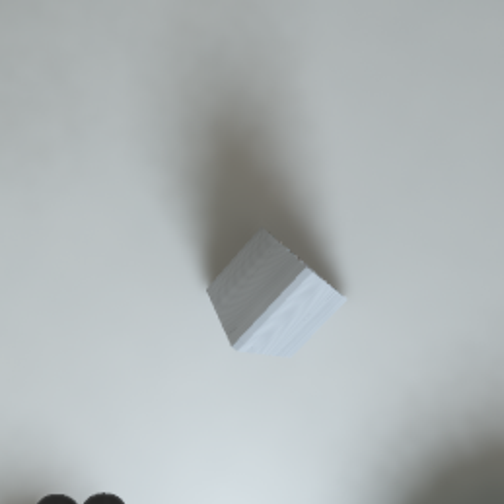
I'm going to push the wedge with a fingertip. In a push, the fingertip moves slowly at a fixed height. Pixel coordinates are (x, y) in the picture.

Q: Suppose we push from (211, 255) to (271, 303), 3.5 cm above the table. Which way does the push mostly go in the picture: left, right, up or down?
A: right

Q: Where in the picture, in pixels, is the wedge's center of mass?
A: (275, 299)

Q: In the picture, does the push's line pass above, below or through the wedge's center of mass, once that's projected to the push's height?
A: Through it

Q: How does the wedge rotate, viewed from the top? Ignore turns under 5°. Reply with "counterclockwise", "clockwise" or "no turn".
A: no turn
